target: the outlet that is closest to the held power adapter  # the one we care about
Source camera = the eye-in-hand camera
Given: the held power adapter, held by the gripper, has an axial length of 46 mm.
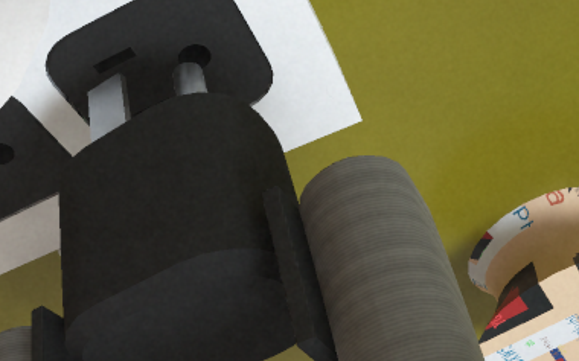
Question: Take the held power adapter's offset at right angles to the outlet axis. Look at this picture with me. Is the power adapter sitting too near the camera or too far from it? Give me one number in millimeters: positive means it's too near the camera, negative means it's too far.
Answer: -0.6 mm

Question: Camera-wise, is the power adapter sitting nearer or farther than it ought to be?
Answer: farther

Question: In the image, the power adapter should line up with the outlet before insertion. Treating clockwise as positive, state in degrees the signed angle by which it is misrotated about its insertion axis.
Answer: -7°

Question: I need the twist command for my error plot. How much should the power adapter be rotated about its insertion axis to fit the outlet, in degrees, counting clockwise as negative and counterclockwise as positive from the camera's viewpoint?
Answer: -7°

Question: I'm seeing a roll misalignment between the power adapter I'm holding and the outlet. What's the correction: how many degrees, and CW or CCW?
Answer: 7° CW

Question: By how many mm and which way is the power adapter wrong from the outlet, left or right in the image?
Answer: 1.3 mm left
